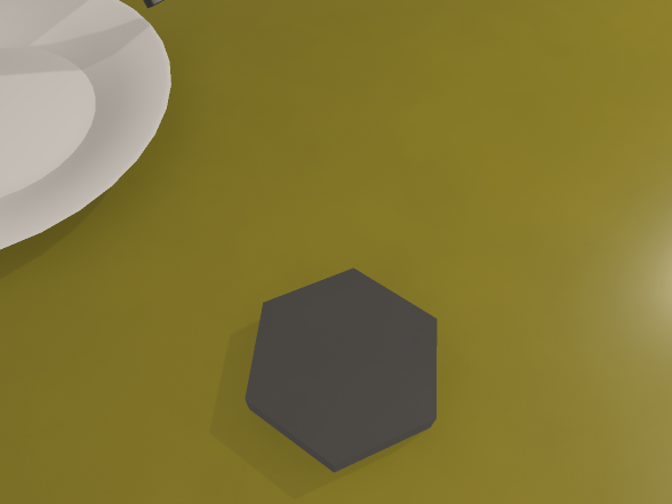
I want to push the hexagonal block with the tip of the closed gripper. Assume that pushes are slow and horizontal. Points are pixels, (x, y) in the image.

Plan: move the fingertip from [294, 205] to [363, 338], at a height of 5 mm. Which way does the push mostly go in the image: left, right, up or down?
down

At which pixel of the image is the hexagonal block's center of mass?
[344, 363]

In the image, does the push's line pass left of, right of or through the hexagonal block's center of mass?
Right of it

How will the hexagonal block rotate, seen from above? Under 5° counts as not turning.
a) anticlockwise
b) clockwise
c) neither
b
